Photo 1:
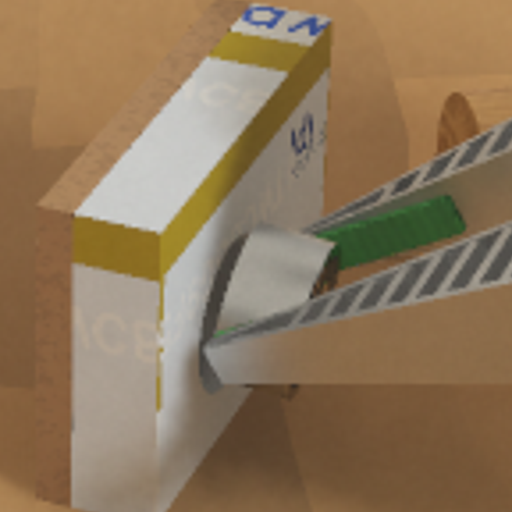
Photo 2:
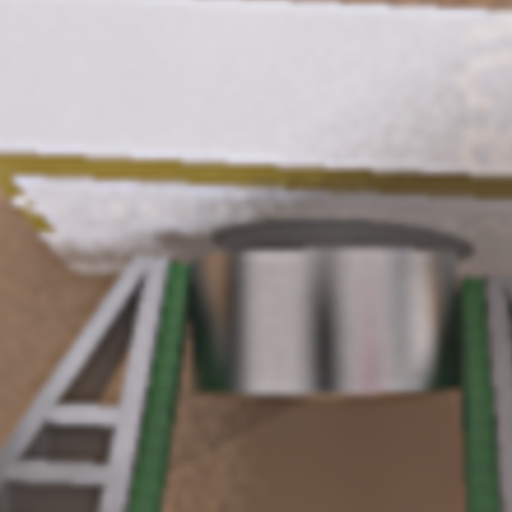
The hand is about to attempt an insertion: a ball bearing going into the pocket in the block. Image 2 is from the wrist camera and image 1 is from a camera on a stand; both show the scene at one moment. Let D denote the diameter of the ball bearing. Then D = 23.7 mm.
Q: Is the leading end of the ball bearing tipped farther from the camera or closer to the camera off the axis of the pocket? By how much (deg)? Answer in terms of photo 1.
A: 7 degrees closer
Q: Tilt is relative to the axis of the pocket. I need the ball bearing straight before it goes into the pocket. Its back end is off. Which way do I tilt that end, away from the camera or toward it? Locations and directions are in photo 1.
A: Toward the camera.
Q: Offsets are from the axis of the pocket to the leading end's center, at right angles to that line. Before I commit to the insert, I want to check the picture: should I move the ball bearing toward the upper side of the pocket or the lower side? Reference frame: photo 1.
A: Move it toward the lower side in the picture.
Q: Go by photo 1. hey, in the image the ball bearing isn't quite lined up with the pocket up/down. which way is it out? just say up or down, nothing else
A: up
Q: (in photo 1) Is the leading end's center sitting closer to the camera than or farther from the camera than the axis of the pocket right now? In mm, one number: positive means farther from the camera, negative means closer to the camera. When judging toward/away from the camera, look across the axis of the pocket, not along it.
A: -4
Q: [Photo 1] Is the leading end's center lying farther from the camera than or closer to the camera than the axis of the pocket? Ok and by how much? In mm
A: 4 mm closer
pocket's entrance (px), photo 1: (229, 313)
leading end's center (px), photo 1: (238, 299)
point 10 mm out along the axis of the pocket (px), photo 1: (294, 328)
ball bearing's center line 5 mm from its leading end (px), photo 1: (271, 309)
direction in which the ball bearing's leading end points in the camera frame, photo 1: [-0.89, -0.29, 0.35]
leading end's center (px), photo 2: (323, 257)
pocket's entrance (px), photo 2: (343, 246)
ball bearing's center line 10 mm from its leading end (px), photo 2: (325, 373)
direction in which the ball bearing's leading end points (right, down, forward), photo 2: [-0.02, -0.97, 0.23]
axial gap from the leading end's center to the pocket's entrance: 2 mm
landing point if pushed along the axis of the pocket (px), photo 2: (324, 236)
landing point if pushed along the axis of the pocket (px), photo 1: (225, 296)
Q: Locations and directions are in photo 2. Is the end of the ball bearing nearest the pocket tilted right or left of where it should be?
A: left
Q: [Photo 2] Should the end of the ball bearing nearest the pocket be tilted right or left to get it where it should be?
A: right
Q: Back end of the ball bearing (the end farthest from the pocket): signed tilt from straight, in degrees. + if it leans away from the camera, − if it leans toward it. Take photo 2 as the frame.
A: 8°
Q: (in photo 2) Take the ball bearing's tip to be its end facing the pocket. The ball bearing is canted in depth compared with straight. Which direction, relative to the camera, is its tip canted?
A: Toward the camera
